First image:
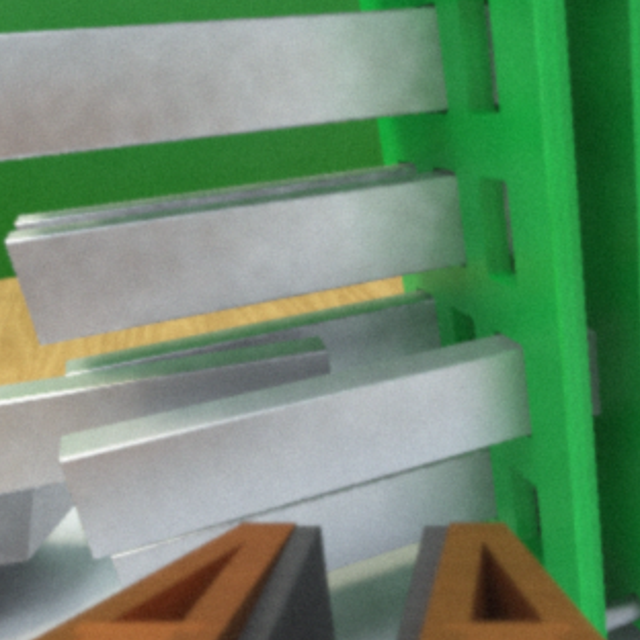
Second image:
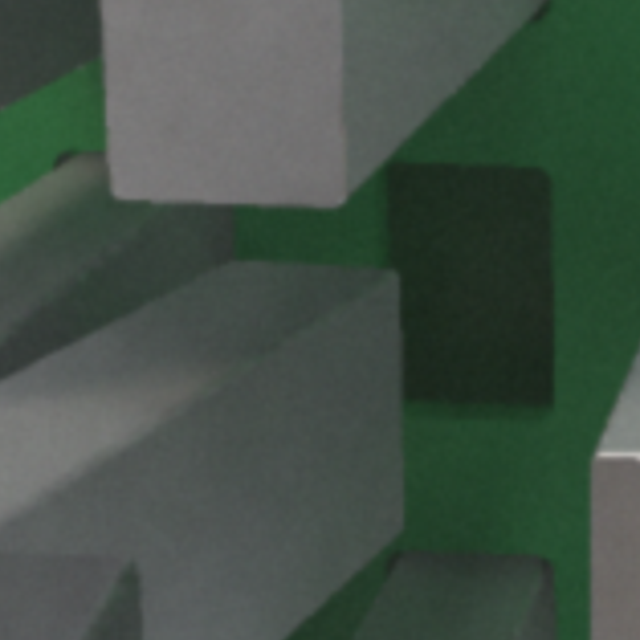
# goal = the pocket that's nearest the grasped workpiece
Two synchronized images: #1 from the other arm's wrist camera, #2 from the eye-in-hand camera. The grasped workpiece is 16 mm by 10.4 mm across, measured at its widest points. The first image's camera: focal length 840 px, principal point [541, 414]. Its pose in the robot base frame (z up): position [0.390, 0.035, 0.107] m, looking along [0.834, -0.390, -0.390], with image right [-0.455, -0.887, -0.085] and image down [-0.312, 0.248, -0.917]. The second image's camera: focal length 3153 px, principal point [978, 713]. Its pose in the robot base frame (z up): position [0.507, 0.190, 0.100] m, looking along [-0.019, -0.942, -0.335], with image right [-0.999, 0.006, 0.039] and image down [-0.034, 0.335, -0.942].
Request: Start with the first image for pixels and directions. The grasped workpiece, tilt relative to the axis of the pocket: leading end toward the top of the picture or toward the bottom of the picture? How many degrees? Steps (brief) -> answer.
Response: Leading end at [329, 382]
50 mm back along its center line: [35, 433]
If it were straight, that would be at [35, 451]
The difference has a component of 18.1 px toward the top of the picture
At about 5.93 px/mm, that's 18.1 / 5.93 = 3.1 mm
Its rear end leans asin(3.1 / 50) = 4° that way, so its leading end points toward the bottom of the picture
Final answer: 4 degrees down
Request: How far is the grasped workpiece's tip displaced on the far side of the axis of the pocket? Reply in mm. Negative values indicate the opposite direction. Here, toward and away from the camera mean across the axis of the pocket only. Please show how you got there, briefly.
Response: The first image: leading end at [329, 382], pocket at [467, 354]
The second image: leading end at [316, 398], pocket at [465, 293]
Let g be the gap along the axis, d the offset away from the first image's camera, and s the offset downward in the first image
s ≈ -0.8 mm
In the first image it looks 26.6 mm out along the axis: 0.94 g + 0.33 d = 26.6
In the second image it looks 10.2 mm out along the axis: 0.26 g + 0.78 d + 0.57 s = 10.2
Solving: g = 26.6 mm, d = 4.8 mm
Final answer: 4.8
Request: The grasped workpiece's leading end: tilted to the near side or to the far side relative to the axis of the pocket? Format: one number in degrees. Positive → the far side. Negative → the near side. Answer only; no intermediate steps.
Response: -5
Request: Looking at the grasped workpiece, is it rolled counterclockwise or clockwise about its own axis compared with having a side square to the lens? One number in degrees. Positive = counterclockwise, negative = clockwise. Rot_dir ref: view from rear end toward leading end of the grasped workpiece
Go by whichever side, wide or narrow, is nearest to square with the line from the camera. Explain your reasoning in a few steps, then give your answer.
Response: Across its leading end, its midline runs from [323, 342] to [336, 420]
Square to the camera, that would run from [321, 340] to [337, 423]
So it's rolled about 19° clockwise
Final answer: -19
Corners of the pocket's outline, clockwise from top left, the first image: [450, 305], [473, 318], [483, 403], [461, 386]
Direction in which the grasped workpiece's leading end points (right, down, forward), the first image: [0.93, -0.19, 0.31]
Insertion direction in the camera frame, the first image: [0.89, -0.25, 0.39]
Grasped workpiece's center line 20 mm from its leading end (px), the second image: [206, 476]
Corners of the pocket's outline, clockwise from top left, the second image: [374, 160], [552, 167], [554, 422], [381, 416]
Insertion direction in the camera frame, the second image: [-0.01, -0.34, 0.94]
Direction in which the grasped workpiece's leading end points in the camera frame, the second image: [0.10, -0.30, 0.95]
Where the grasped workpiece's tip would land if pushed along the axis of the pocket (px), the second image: [391, 303]
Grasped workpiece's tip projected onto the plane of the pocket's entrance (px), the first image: [458, 351]
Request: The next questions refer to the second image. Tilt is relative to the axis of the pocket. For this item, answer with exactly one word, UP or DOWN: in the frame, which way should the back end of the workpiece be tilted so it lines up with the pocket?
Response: DOWN
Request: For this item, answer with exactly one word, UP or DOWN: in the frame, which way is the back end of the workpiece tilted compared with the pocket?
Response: UP
